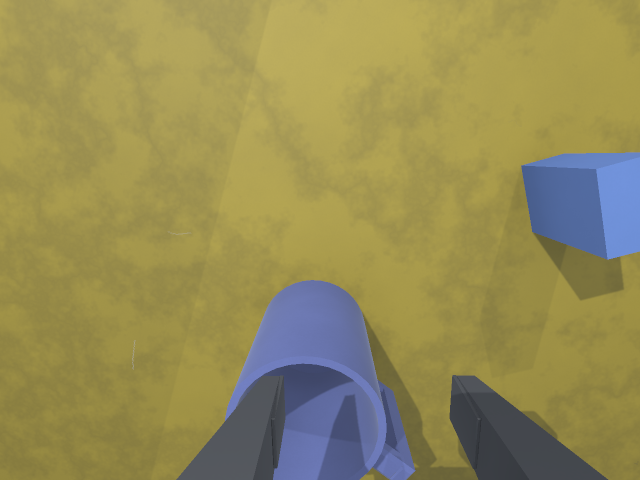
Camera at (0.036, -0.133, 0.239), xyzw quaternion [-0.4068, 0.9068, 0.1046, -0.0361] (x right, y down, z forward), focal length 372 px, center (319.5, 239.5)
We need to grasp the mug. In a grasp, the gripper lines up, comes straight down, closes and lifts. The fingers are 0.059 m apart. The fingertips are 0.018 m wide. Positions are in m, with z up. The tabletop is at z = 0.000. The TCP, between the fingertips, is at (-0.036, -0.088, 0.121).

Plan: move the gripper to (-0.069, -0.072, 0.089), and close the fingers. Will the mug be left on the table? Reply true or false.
false

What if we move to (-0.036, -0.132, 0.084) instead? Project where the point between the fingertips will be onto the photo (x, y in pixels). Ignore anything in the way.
(434, 284)

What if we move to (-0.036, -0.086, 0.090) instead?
(355, 354)
